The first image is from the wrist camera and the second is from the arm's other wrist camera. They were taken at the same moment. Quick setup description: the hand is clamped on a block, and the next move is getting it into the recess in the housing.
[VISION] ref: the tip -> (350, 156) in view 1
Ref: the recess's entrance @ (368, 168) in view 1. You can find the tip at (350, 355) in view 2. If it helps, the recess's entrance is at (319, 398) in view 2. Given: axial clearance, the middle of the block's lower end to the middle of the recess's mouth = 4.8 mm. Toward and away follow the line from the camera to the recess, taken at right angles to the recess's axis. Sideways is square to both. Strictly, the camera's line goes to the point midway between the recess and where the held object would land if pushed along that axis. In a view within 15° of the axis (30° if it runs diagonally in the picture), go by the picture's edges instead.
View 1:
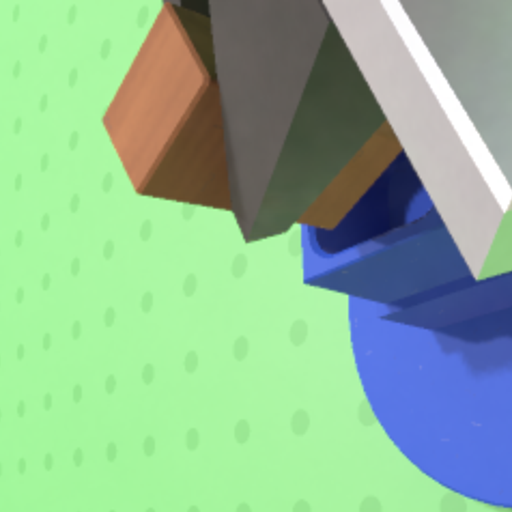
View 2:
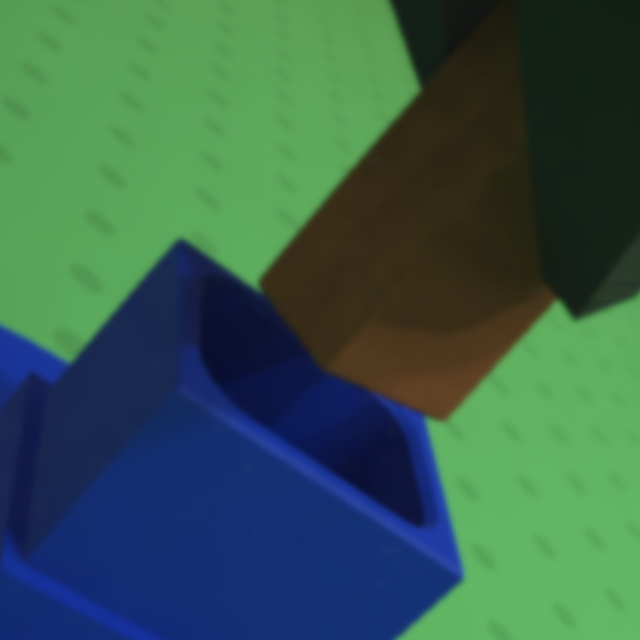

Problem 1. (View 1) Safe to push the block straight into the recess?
No. Tilt the block's back end 4 deg toward the top of the picture and 5 deg further from the camera, pivoting on its tip. Roll it 25 deg clockwise, as seen from its back end. Then slide it straight in.
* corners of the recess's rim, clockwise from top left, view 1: (306, 135), (432, 60), (441, 206), (313, 260)
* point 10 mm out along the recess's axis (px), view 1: (320, 149)
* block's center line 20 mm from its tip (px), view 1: (248, 128)
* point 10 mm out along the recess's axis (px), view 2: (400, 318)
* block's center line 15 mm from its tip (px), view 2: (469, 220)
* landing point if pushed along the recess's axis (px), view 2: (312, 393)
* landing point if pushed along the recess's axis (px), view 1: (372, 165)

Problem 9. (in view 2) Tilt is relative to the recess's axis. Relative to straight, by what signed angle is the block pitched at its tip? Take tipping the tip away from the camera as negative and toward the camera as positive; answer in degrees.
+5°

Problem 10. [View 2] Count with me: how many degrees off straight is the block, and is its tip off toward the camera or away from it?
5 degrees, toward the camera.

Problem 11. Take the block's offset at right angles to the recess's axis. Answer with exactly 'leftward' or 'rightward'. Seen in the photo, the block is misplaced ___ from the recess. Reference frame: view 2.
leftward
